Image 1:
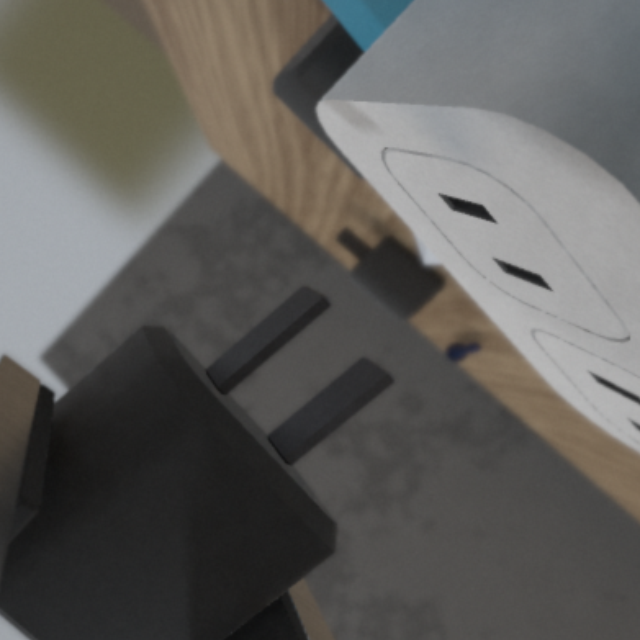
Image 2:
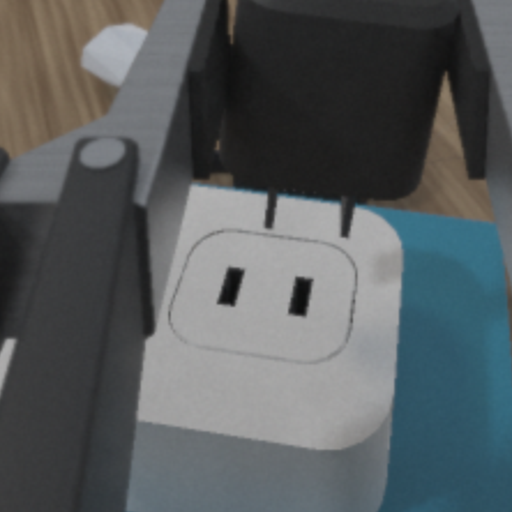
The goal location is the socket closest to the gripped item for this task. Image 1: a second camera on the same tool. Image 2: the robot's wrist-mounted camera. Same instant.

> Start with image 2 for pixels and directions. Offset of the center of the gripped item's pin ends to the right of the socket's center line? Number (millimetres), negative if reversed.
6.7

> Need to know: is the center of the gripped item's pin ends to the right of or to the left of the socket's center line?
right

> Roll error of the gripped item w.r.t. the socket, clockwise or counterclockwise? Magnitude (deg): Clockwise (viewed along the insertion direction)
7° counterclockwise

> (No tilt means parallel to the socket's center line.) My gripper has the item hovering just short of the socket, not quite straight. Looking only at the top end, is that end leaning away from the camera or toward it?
Toward the camera.

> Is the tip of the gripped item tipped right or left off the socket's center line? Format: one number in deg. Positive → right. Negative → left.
-5

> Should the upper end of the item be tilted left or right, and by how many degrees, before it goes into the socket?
Left, 5 degrees

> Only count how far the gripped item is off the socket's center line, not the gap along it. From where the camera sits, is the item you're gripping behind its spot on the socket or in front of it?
In front

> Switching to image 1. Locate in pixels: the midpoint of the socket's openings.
(494, 241)

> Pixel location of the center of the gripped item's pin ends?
(350, 330)

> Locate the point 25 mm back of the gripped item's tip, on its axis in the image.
(193, 462)

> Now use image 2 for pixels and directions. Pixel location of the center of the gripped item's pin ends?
(306, 219)

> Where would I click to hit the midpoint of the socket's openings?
(266, 291)

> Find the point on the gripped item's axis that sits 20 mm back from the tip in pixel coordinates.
(323, 124)

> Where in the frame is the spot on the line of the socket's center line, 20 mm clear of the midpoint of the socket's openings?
(268, 199)

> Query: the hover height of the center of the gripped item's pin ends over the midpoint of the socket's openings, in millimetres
19.6

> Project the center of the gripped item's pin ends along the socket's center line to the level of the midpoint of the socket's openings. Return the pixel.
(302, 310)

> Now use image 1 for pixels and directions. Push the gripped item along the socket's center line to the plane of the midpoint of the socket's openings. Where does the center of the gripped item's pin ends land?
(479, 207)

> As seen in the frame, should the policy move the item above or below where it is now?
Below

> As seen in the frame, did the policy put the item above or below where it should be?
Above

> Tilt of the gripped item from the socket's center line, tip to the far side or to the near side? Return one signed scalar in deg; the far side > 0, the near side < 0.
5
